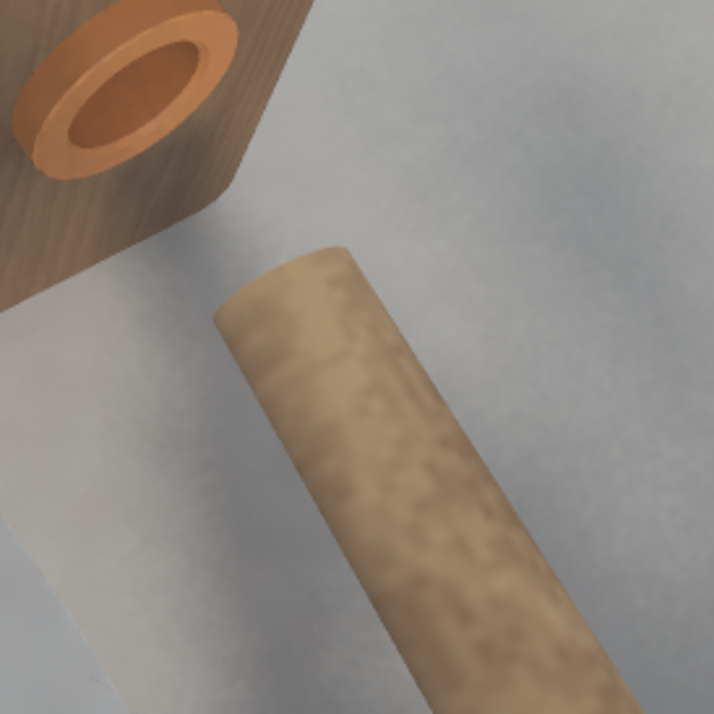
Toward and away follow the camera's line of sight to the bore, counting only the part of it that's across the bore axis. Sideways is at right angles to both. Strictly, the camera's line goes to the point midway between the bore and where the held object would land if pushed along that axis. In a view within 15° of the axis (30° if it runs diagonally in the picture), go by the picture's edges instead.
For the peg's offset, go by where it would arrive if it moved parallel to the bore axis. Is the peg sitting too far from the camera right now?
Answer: Yes

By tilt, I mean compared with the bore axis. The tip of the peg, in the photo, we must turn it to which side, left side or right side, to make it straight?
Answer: left

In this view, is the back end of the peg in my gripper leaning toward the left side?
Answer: Yes

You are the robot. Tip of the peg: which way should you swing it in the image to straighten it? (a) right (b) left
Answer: b
